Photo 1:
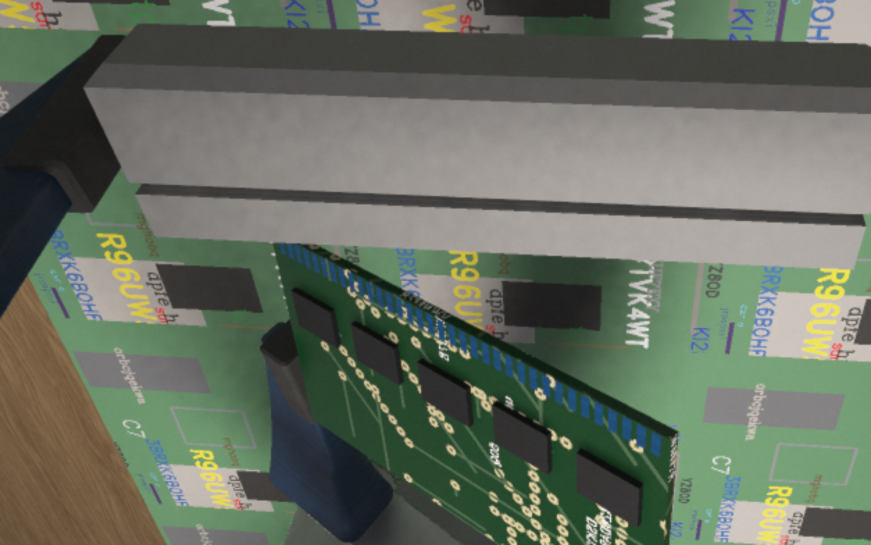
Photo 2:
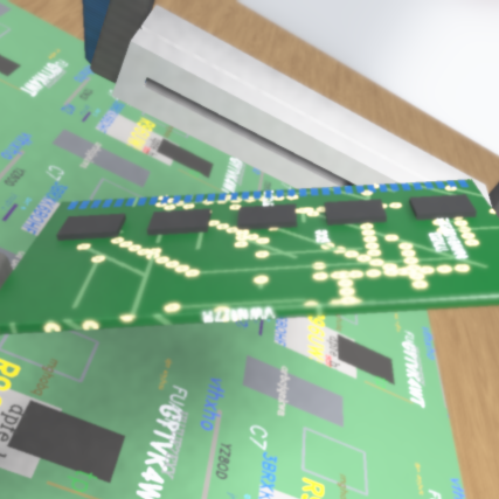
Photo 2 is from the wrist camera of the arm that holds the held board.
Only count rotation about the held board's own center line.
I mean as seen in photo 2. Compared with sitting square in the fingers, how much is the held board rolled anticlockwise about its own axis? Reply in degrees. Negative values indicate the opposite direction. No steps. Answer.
1
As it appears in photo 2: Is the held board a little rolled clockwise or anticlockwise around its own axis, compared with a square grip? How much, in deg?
1° anticlockwise
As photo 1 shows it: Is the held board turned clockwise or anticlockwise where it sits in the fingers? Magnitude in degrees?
1° clockwise
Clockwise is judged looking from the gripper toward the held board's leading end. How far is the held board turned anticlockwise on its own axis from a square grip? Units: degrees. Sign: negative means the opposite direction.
1
